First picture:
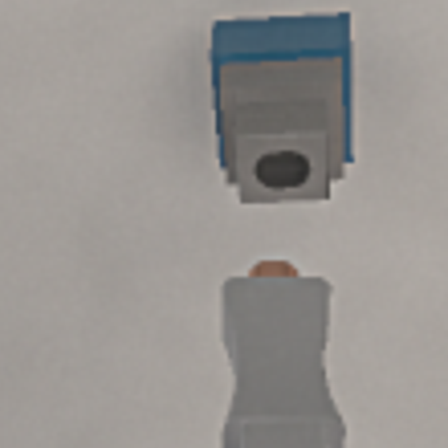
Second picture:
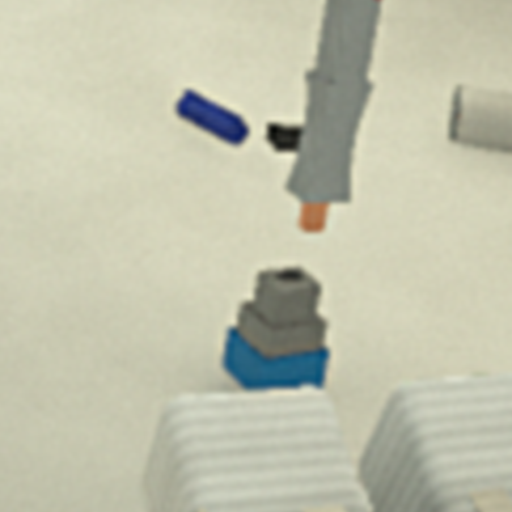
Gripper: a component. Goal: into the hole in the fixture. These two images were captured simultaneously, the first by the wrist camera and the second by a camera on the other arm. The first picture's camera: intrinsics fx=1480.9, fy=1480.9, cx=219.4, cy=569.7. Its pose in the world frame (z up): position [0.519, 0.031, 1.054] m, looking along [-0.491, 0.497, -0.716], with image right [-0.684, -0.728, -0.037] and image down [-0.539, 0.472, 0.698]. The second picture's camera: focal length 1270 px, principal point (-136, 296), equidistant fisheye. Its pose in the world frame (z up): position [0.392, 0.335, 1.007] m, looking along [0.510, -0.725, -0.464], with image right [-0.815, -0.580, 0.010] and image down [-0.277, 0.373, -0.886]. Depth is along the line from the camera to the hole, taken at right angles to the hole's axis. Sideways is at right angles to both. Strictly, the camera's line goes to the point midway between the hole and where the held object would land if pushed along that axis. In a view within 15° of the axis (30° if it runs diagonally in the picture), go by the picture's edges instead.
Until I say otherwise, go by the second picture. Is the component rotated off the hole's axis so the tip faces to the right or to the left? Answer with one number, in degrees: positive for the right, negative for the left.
-2
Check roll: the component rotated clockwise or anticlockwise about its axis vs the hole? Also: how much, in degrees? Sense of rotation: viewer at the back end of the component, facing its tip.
Clockwise, 5°
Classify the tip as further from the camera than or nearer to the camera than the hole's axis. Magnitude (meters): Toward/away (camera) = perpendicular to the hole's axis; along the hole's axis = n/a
Nearer, 0.0053 m
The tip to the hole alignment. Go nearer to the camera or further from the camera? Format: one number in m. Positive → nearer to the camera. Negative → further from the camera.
-0.0053
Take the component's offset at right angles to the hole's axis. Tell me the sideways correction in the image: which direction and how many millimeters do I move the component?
Left, 2.5 mm
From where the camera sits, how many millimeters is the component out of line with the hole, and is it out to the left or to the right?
2.5 mm, to the right
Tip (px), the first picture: (273, 275)
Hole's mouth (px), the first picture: (282, 170)
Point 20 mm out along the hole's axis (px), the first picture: (281, 260)
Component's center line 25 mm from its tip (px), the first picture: (280, 407)
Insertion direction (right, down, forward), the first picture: [0.04, -0.70, 0.72]
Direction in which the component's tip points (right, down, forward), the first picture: [0.00, -0.70, 0.72]
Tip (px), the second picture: (310, 228)
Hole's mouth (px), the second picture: (290, 276)
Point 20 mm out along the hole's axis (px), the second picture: (304, 190)
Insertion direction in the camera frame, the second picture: [-0.01, 0.89, 0.46]
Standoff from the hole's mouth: 0.0140 m
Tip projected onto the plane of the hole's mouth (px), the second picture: (300, 289)
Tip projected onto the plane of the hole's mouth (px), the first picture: (274, 212)
